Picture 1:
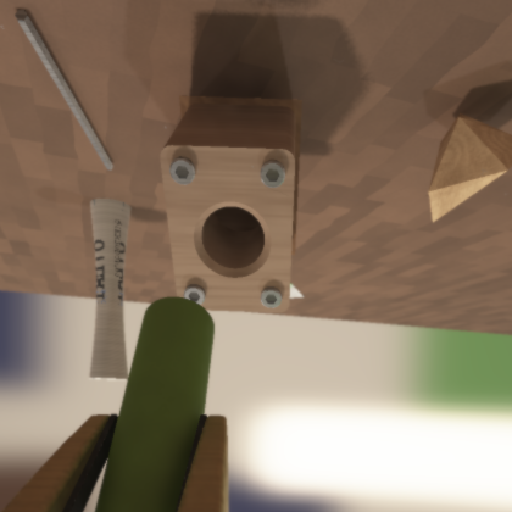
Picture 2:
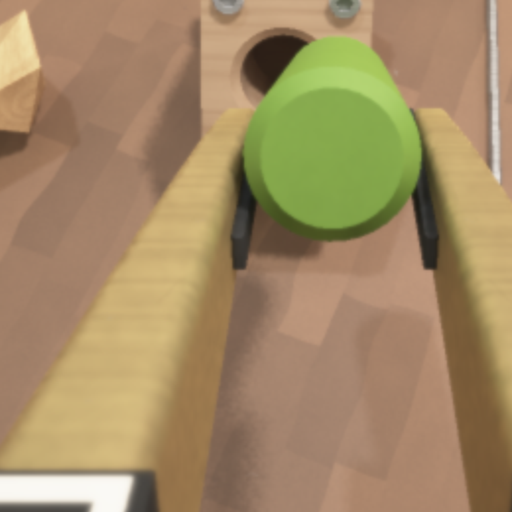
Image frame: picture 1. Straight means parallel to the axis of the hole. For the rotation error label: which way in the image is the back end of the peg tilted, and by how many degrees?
Right, 4°
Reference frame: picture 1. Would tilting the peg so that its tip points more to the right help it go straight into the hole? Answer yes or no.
yes
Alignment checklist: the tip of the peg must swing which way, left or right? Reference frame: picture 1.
right
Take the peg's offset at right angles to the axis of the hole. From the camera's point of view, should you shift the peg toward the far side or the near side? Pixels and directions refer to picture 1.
The near side
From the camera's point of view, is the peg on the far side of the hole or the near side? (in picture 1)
The far side
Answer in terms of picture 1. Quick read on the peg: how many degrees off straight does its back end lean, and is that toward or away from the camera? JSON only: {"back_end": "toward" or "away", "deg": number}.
{"back_end": "away", "deg": 9}
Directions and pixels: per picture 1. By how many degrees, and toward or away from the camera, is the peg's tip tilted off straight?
9 degrees, toward the camera.
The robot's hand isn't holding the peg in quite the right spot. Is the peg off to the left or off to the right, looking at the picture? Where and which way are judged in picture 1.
It's off to the left.
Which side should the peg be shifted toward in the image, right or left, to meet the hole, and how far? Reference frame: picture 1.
Right, 7.8 mm
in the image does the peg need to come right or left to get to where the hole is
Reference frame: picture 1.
right
